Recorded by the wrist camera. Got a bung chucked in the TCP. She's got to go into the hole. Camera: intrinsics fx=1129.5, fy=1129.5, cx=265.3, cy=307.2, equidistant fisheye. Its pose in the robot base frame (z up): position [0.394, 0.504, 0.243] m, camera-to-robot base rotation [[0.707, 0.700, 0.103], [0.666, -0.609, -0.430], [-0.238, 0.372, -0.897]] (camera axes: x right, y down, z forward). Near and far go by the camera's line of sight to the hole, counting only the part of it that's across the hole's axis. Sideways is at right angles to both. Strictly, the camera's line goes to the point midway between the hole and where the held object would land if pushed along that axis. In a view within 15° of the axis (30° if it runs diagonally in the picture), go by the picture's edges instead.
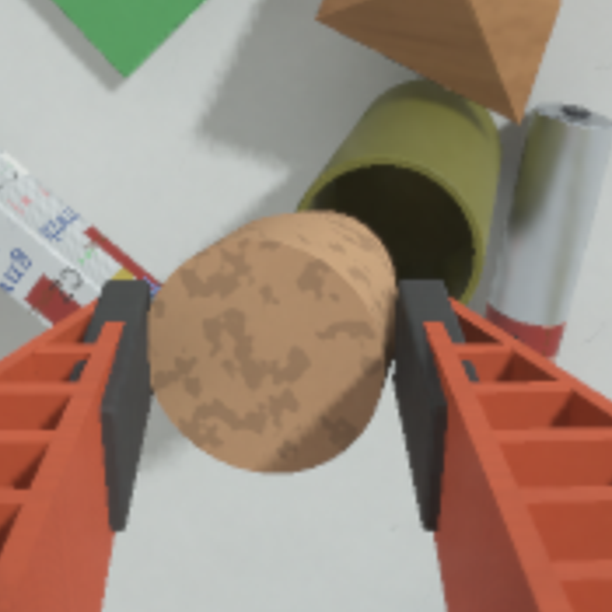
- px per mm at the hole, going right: 6.0
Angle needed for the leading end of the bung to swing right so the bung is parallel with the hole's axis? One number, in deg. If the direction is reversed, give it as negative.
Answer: -3
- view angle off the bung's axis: 21°
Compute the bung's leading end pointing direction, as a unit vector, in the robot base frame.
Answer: [0.07, -0.03, -1.00]
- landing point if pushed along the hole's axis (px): (343, 243)
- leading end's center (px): (323, 281)
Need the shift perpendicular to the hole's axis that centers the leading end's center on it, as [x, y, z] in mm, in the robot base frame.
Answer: [5.6, 4.3, 0.0]
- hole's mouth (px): (385, 251)
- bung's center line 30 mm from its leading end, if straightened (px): (277, 364)
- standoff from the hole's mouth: 17.8 mm
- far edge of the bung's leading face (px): (294, 341)
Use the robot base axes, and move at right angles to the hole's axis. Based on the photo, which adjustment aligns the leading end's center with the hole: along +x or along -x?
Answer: +x
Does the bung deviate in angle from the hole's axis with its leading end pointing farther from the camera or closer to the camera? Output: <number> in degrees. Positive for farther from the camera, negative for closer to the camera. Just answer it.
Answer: 3
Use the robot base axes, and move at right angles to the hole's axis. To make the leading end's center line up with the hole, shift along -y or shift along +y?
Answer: +y
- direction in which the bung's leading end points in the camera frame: [0.27, -0.30, 0.92]
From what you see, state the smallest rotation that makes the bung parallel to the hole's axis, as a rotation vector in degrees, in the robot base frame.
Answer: [2, 4, 0]
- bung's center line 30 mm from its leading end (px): (271, 347)
